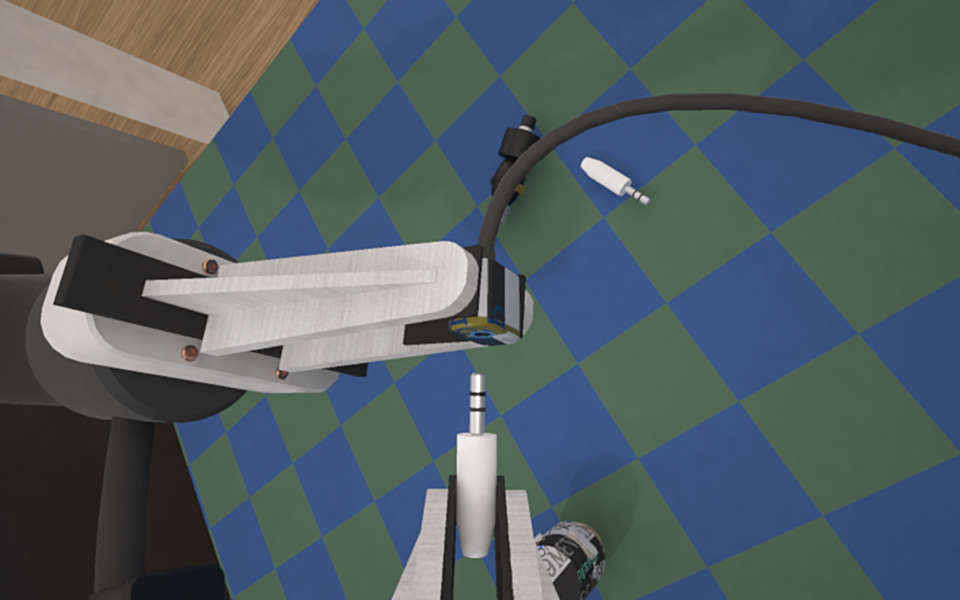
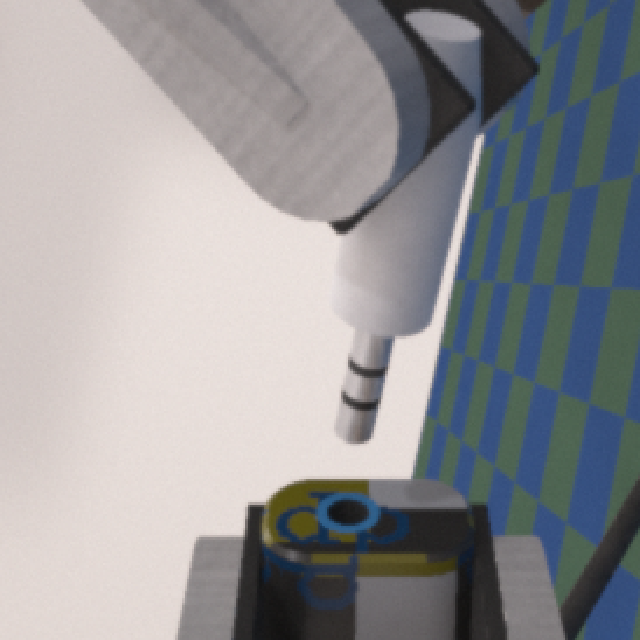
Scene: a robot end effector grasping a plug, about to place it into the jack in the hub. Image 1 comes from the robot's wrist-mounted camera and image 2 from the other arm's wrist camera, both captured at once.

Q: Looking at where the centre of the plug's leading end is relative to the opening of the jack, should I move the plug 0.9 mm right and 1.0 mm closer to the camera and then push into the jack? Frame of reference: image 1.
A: No. Swing the plug's back end 12° closer to the camera, pivoting on its tip. Then make that move, and slide it straight in.
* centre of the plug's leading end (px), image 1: (478,373)
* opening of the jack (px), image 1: (482,334)
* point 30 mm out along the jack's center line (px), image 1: (480,467)
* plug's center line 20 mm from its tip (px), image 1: (476,462)
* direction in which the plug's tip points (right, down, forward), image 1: [0.02, -0.99, 0.13]
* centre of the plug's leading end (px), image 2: (352,435)
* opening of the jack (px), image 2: (348,512)
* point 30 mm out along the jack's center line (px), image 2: (348,213)
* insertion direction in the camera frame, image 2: [0.00, 0.95, 0.32]
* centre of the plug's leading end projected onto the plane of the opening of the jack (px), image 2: (352,521)
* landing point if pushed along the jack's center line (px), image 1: (478,335)
